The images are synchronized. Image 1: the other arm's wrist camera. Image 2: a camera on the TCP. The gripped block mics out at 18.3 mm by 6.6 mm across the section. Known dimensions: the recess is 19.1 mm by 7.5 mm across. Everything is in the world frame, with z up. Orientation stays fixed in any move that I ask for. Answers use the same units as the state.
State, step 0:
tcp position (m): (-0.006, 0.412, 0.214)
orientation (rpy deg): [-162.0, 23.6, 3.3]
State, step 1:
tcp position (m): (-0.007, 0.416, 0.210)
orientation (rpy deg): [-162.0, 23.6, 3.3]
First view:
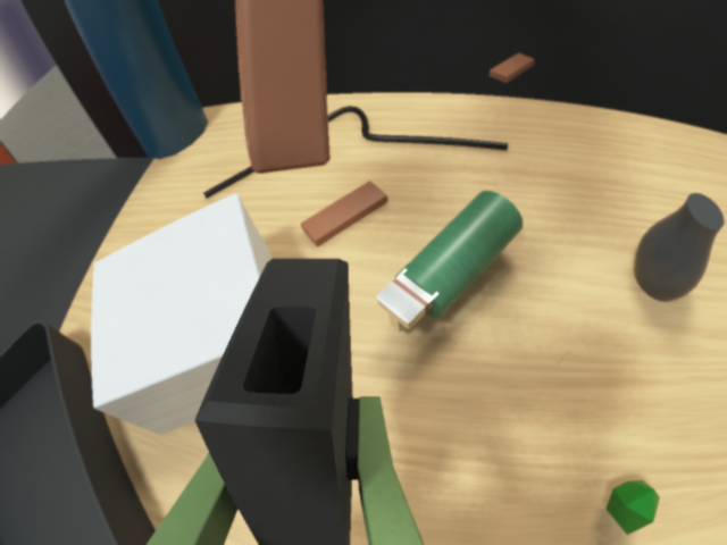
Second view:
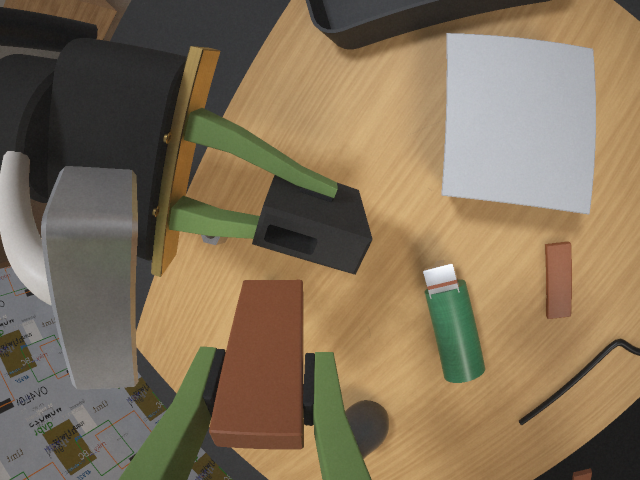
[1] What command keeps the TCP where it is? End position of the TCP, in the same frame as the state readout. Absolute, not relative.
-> (-0.007, 0.416, 0.210)
